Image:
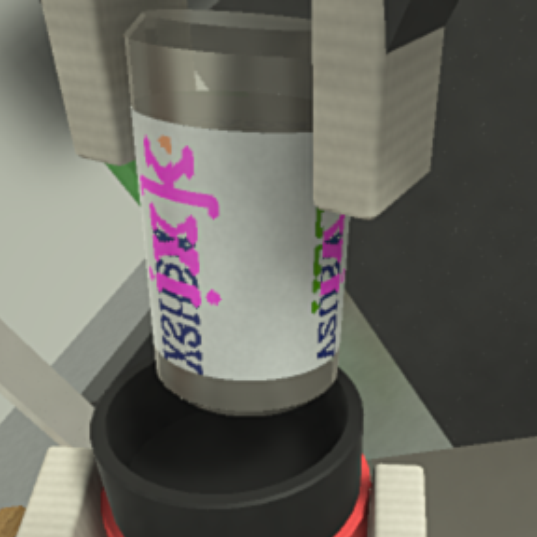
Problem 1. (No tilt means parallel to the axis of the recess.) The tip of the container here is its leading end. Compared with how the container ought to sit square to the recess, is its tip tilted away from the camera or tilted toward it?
Toward it
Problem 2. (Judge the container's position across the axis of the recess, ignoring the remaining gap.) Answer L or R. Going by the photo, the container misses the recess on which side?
R
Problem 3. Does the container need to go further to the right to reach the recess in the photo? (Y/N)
N
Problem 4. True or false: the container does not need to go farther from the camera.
True
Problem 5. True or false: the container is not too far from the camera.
False
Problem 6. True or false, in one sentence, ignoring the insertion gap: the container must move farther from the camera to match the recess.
False, it must not move farther from the camera.
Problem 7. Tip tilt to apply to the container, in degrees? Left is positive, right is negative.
-4°
